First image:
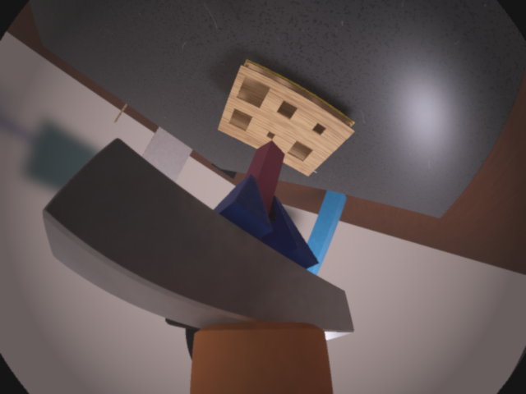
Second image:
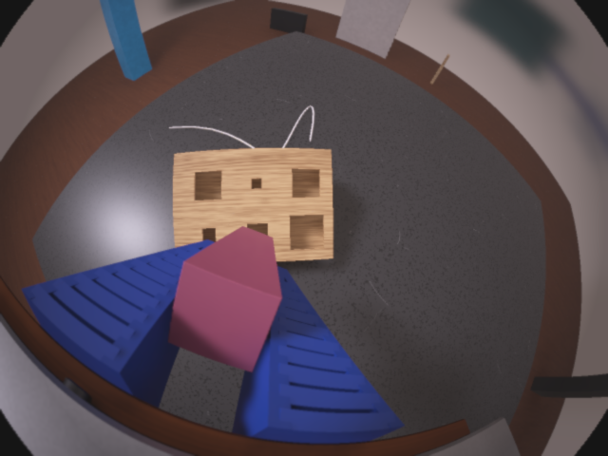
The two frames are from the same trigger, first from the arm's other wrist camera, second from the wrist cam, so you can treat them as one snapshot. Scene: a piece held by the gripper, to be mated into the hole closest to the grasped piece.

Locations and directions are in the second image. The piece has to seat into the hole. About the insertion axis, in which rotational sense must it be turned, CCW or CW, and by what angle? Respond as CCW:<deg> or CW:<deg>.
CCW:23
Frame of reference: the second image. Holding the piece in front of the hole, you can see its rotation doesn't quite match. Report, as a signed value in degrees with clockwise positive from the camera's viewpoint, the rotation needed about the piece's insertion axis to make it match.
-23 degrees
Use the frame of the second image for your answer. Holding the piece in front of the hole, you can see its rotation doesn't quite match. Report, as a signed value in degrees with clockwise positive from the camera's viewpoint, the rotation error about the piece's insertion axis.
+23 degrees
